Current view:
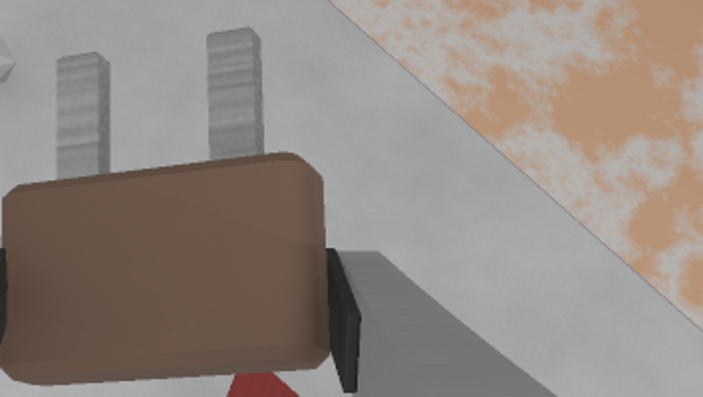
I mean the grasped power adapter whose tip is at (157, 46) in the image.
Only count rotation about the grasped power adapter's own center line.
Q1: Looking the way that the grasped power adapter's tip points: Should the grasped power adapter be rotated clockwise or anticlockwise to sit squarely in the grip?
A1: Clockwise
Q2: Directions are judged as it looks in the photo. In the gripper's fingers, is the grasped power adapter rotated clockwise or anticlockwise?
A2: Anticlockwise
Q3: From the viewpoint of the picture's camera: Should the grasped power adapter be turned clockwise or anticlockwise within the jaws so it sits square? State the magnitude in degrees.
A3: Clockwise, 21.1 deg
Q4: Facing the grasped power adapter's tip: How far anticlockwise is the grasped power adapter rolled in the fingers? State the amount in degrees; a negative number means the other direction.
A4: -21.1
